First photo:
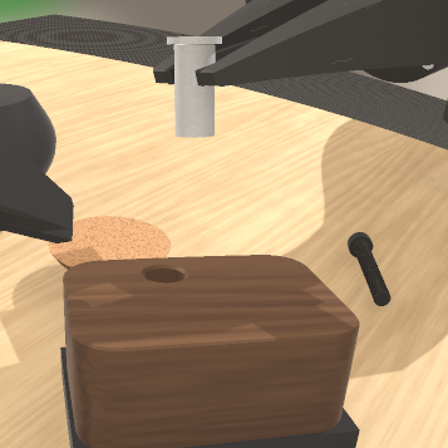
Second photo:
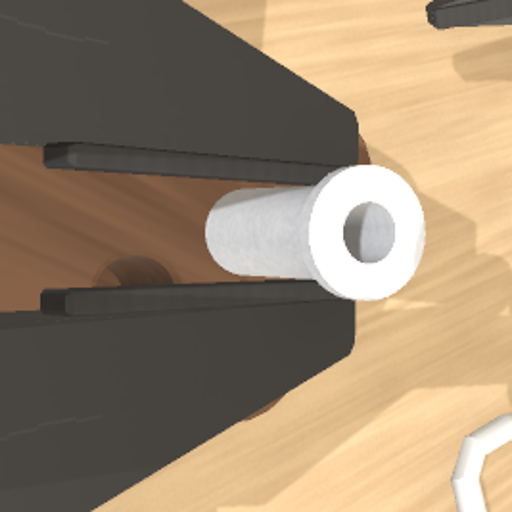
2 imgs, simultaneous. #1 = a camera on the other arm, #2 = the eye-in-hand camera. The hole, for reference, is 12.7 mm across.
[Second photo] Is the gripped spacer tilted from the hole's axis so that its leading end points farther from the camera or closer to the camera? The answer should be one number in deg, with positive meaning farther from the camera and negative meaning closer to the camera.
-1

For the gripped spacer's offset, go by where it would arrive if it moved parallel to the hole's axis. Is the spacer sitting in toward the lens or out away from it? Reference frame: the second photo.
in

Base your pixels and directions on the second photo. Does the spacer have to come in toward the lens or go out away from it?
out

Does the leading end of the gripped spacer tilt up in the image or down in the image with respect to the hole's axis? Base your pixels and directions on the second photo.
up

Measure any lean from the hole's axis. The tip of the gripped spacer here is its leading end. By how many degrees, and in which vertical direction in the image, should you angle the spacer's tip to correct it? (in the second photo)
4° down

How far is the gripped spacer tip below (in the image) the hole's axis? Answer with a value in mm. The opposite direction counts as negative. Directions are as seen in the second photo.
-7.2
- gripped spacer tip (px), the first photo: [194, 134]
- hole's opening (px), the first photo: [164, 273]
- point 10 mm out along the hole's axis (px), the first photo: [166, 242]
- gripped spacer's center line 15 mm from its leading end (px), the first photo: [194, 82]
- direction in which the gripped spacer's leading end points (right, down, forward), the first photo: [0.00, 0.88, 0.48]
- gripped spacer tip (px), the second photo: [246, 232]
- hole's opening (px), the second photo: [137, 294]
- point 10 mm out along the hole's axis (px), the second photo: [163, 293]
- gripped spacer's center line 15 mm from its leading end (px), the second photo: [308, 232]
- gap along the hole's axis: 43.9 mm
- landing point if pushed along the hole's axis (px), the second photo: [118, 251]
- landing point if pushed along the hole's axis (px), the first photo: [186, 278]

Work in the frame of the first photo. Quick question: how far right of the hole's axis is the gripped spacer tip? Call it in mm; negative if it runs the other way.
6.6

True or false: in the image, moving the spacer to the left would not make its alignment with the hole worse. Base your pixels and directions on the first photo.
True
